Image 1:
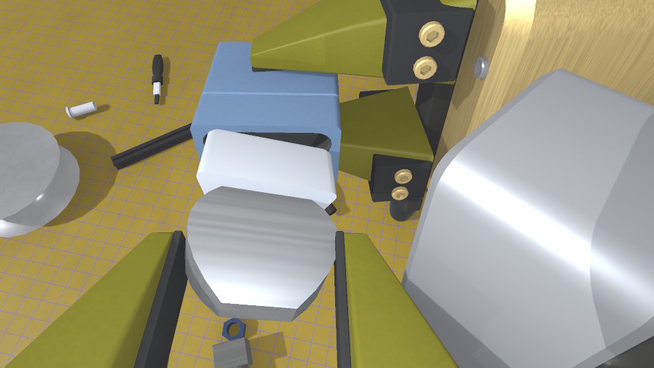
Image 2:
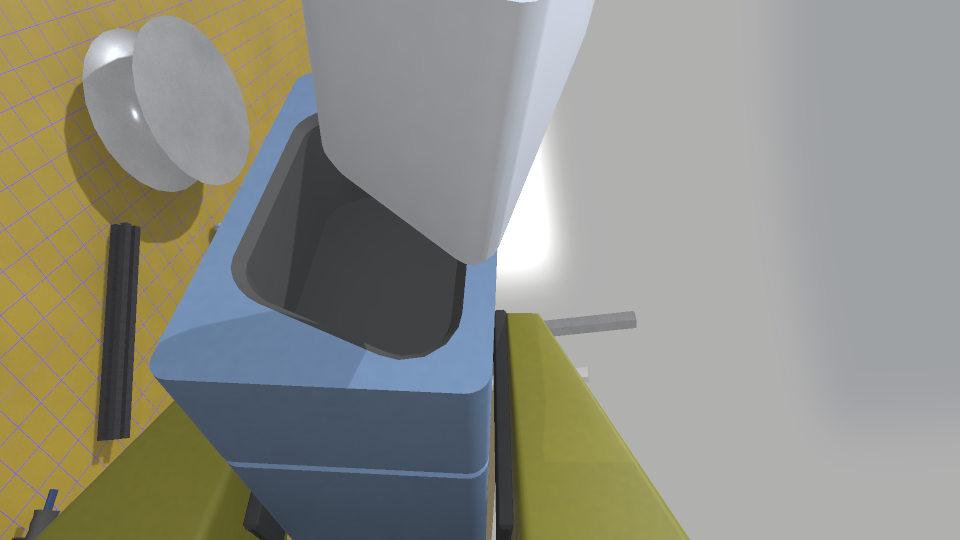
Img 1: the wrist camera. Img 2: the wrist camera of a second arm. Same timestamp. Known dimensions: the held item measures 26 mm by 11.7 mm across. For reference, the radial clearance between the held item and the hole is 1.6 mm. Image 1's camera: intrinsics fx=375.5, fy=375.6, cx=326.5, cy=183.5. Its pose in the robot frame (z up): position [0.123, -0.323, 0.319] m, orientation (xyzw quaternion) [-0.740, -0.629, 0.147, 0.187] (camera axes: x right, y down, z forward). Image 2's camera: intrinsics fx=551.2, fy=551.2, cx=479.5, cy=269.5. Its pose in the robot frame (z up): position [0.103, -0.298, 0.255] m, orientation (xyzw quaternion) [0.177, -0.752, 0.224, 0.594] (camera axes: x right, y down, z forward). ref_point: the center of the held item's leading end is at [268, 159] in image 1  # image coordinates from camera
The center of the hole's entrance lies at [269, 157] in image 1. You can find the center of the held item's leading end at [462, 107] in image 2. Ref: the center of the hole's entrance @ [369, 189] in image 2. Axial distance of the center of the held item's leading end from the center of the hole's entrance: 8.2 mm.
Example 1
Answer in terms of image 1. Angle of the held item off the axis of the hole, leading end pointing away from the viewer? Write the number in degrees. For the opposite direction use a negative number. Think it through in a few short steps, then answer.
If it were straight, the held item would be seen about 46° from end-on
It's seen about 39° from end-on
Its rear end leans 46 - 39 = 7° toward the viewer, so its leading end points away from the viewer
=> 7

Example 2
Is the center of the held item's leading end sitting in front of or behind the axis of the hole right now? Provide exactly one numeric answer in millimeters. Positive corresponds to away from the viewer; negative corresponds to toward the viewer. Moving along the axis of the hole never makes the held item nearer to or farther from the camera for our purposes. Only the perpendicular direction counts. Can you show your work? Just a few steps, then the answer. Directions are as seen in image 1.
Image 1: leading end at [268, 159], hole at [269, 157]
Image 2: leading end at [462, 107], hole at [369, 189]
Let g be the gap along the axis, d the offset away from image 1's camera, and s the offset to the right in image 1
s ≈ -0.2 mm
In image 1 it looks 0.5 mm out along the axis: 0.71 g + 0.7 d = 0.5
In image 2 it looks 6.9 mm across the axis (right is positive): -0.89 d - 0.45 s = 6.9
Solving: g = 8.2 mm, d = -7.7 mm
=> -7.7

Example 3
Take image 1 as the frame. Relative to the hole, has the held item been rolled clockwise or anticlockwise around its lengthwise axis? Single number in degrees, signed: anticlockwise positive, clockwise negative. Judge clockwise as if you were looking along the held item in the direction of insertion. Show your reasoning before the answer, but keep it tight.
Across its leading end, its midline runs from [211, 149] to [320, 168]
Matched to the hole, that would run from [212, 160] to [322, 158]
So it's rolled about 15° clockwise
=> -15

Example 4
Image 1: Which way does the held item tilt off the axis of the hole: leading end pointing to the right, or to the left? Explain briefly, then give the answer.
Leading end at [268, 159]
30 mm back along its center line: [260, 276]
If it were straight, that would be at [252, 287]
The difference has a component of 6.1 px to the right
At about 6.17 px/mm, that's 6.1 / 6.17 = 1.0 mm
Its rear end leans asin(1.0 / 30) = 2° that way, so its leading end points to the left
=> left
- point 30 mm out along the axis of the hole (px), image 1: [256, 265]
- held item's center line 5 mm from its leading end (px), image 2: [469, 35]
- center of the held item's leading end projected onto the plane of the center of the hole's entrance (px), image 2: [464, 201]
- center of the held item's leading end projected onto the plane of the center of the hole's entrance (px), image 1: [271, 134]
